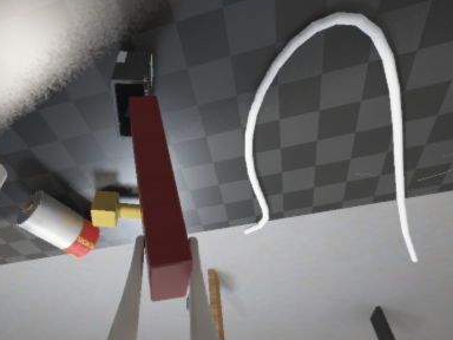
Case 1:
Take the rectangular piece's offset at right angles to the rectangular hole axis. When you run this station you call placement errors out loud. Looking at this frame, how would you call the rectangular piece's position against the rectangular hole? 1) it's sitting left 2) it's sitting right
2

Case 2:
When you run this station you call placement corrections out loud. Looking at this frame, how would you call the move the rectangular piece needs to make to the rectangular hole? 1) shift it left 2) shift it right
1

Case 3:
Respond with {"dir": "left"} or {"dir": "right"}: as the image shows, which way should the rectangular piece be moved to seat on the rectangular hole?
{"dir": "left"}

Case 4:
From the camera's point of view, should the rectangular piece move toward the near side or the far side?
Toward the near side.

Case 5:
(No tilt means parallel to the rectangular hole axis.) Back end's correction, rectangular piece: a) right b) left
b

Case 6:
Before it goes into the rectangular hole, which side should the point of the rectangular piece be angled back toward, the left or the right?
It should be angled back toward the right.

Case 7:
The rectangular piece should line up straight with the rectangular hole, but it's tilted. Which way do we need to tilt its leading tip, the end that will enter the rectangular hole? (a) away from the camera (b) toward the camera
a

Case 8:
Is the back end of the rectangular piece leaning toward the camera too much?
No
